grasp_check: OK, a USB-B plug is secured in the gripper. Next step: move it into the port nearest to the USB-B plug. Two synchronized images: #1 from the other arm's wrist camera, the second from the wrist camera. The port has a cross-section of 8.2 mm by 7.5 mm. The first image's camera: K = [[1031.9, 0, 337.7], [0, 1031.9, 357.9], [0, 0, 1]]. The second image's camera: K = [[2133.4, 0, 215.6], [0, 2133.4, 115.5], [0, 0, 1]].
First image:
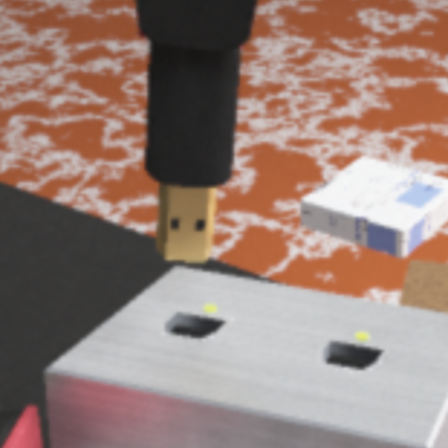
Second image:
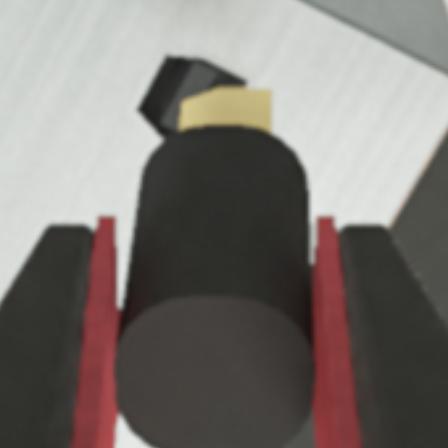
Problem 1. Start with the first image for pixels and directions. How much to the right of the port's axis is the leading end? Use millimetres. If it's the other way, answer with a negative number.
-1.1

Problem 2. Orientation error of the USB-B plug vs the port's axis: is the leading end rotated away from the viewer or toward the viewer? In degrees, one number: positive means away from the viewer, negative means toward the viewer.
1

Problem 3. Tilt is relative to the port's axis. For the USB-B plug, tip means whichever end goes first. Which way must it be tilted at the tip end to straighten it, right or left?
right

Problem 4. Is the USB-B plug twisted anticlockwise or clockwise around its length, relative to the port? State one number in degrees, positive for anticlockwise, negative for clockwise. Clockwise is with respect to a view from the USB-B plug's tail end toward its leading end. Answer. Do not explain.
28

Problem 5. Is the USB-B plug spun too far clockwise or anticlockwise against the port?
anticlockwise

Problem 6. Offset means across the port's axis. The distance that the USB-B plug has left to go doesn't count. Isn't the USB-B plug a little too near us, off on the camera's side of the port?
No

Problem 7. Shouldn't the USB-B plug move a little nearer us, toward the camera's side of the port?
Yes
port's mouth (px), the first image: [192, 326]
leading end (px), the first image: [184, 251]
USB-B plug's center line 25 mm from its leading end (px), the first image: [193, 82]
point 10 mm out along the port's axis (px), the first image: [192, 264]
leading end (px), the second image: [227, 132]
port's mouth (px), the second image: [188, 101]
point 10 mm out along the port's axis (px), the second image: [187, 141]
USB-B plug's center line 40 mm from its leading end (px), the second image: [213, 377]
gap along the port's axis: 10.6 mm
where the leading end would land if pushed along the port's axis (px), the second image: [227, 90]
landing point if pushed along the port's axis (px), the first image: [184, 317]
